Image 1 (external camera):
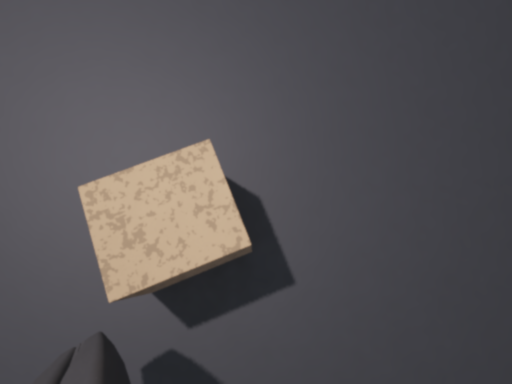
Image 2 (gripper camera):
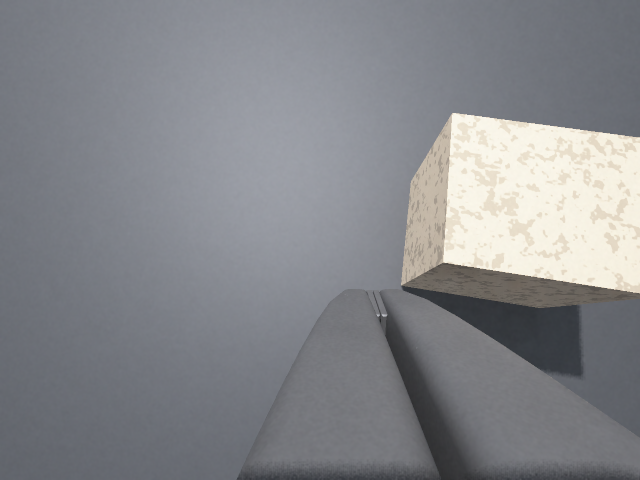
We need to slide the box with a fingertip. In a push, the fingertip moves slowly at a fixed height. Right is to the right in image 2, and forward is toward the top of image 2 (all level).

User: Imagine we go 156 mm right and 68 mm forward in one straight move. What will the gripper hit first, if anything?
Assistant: The box
